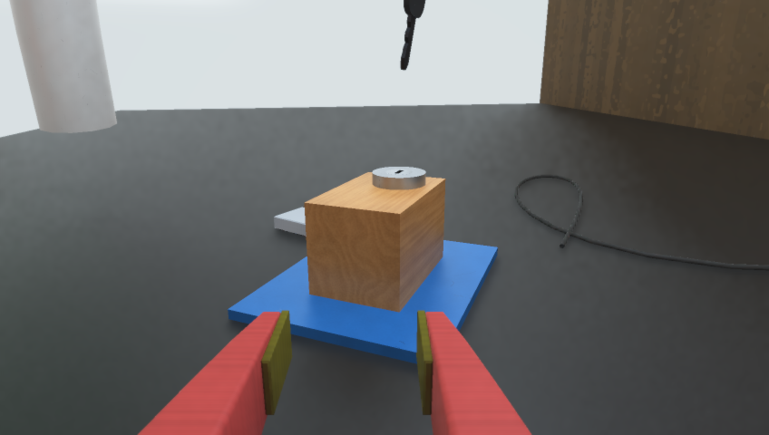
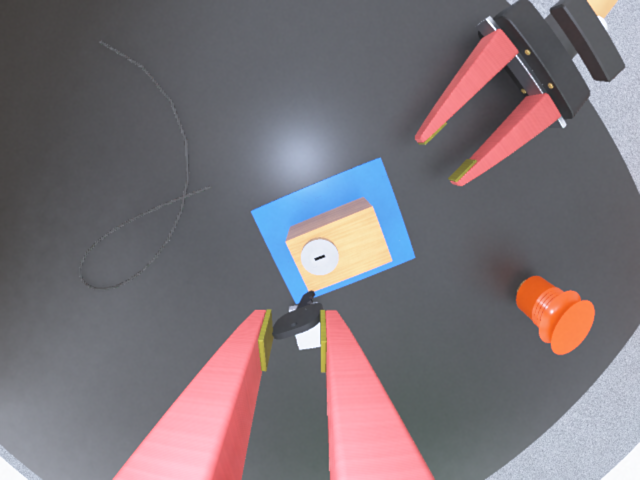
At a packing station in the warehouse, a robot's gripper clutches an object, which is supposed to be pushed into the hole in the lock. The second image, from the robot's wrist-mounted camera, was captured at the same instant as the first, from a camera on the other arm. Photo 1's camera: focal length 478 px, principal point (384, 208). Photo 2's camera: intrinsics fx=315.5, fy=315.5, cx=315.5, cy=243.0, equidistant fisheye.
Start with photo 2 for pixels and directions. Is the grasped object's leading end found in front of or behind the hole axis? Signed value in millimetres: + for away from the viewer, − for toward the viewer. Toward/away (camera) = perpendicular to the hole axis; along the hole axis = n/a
+3.2

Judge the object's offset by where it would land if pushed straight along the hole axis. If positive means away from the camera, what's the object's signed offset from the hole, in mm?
+3.2 mm

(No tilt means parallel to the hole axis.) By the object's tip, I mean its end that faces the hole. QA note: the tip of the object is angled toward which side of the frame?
Right

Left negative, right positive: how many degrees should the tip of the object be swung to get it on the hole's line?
-8°

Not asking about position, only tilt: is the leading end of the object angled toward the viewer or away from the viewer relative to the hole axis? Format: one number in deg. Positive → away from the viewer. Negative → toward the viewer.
+5

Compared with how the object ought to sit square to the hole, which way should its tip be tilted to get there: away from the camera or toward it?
Toward it

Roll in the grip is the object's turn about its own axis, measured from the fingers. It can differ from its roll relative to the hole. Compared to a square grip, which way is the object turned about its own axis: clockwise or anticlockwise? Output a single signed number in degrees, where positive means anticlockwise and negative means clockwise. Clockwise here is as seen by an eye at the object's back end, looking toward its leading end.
+24
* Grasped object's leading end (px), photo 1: (403, 69)
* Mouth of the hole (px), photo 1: (399, 171)
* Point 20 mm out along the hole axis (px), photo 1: (399, 132)
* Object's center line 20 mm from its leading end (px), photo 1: (410, 27)
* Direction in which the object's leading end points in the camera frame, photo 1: [-0.16, 0.96, 0.24]
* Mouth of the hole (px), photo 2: (319, 257)
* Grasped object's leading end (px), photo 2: (310, 292)
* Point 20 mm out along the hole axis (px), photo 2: (320, 268)
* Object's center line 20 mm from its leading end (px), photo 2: (304, 305)
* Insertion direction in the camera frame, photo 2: [0.00, -0.30, 0.95]
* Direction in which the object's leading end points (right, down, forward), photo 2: [0.14, -0.21, 0.97]
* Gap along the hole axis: 49.5 mm
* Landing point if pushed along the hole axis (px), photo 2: (311, 261)
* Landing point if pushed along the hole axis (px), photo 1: (402, 169)
